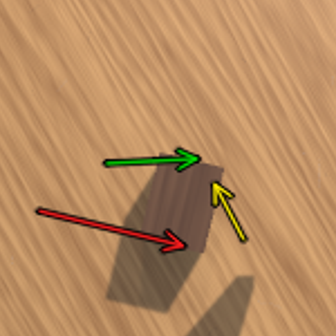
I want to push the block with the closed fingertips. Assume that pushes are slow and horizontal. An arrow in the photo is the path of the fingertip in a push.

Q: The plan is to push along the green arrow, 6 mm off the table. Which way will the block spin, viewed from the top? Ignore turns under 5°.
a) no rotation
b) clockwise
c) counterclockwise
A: b
